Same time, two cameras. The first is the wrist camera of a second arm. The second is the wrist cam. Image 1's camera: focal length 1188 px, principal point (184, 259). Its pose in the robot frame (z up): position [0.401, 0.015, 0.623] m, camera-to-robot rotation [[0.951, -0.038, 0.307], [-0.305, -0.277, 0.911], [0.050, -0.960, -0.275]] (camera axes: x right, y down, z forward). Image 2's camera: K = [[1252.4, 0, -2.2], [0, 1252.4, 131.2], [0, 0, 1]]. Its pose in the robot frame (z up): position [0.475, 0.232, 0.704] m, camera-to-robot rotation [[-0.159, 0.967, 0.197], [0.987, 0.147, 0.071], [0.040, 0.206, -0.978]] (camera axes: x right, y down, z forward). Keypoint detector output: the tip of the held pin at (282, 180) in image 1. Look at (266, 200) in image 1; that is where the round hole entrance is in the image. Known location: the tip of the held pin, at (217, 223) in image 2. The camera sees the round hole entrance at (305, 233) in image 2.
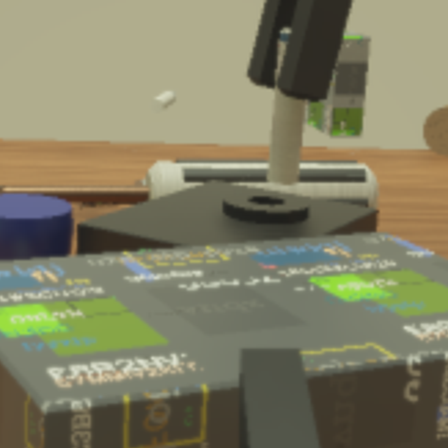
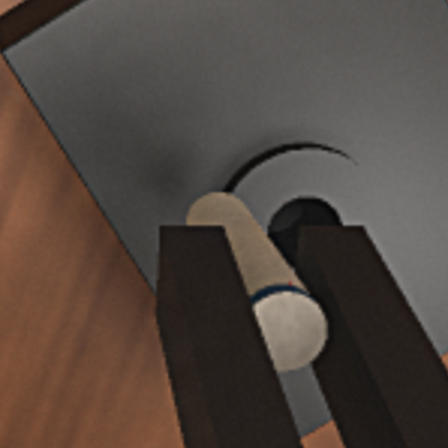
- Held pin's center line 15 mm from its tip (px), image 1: (288, 118)
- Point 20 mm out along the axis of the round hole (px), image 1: (272, 120)
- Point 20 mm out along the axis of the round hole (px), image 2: (356, 286)
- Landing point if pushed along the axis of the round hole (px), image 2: (204, 205)
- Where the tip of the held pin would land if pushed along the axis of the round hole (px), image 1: (279, 213)
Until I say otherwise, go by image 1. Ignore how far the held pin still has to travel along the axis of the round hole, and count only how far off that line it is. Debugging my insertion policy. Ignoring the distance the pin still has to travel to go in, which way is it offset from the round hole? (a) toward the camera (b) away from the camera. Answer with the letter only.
a
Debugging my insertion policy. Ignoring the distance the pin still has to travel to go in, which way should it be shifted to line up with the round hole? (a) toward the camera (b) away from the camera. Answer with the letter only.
b
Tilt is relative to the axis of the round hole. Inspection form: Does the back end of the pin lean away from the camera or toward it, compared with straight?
The back end leans 2° toward the camera.
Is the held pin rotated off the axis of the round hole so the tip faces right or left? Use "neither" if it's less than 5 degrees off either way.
neither
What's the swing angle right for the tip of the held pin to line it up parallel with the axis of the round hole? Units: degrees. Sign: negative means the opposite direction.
1
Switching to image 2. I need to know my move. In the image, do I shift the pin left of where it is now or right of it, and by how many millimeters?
Right of it, 12.7 mm
